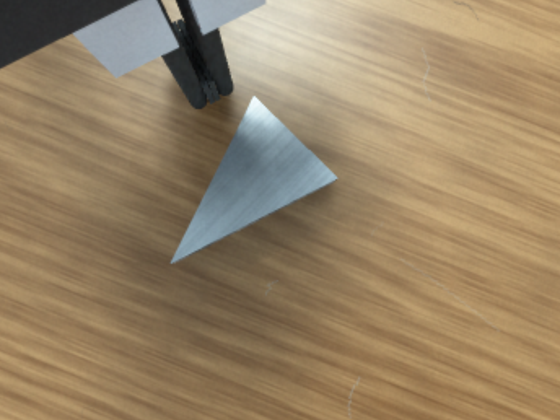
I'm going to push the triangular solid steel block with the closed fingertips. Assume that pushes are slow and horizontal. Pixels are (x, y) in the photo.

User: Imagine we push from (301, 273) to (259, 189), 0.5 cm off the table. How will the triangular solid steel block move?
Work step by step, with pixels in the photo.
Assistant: In the photo, it goes mostly up.
The center of mass is at (255, 181).
The push's line passes through the center of mass.
Pushing up, through the center of mass, slides it with almost no turn.
Answer: It slides along with almost no turn.
